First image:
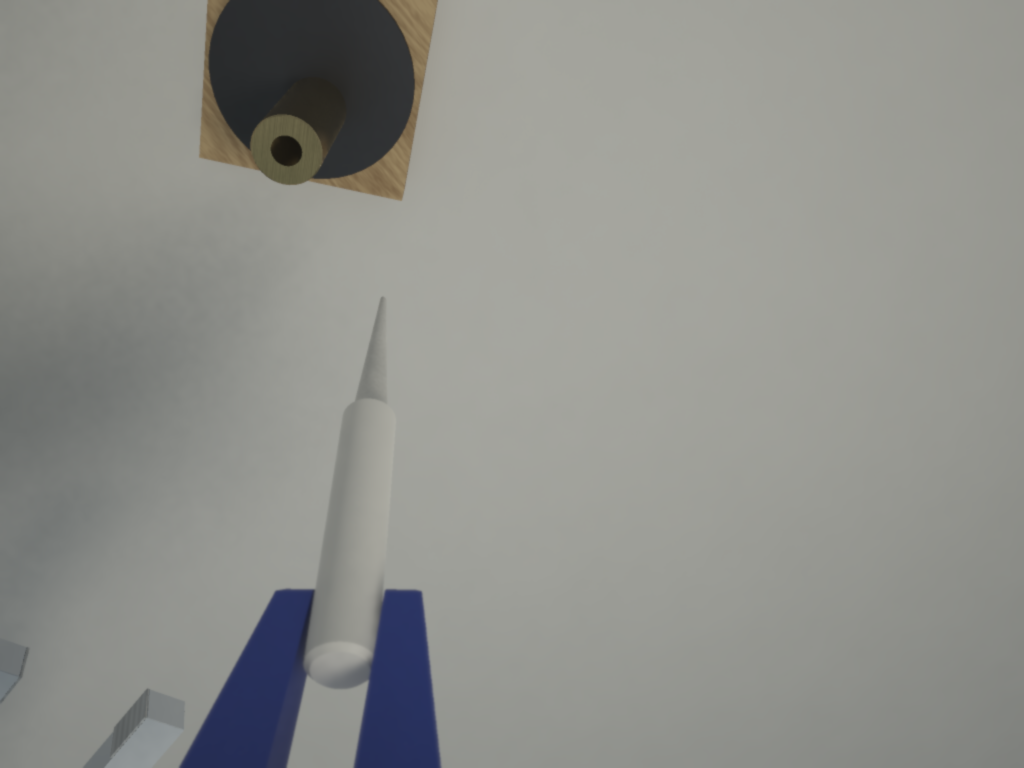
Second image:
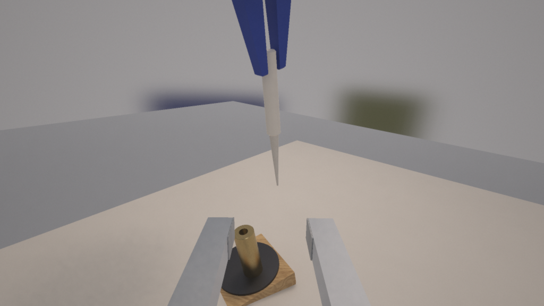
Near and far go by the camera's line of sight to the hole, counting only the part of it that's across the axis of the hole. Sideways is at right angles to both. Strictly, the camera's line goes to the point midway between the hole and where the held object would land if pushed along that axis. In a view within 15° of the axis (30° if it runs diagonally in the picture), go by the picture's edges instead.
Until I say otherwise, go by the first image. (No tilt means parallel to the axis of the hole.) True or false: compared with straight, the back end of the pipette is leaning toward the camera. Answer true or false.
false
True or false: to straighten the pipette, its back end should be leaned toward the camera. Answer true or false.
true
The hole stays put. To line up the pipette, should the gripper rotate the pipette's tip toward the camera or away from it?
Rotate the tip 3° away from the camera.
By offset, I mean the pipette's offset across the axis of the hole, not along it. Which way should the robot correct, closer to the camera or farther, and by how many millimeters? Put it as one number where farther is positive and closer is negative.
-9.1 mm
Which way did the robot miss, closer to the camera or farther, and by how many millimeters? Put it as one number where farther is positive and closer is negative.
+9.1 mm
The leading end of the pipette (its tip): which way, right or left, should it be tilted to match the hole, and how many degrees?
Right, 4°
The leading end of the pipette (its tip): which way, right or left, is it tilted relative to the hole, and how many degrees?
Left, 4°
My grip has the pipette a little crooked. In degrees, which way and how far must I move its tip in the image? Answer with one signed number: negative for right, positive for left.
-4°
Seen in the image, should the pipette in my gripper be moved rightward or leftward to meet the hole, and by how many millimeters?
Leftward, 37.7 mm
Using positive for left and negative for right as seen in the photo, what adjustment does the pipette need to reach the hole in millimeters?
+37.7 mm
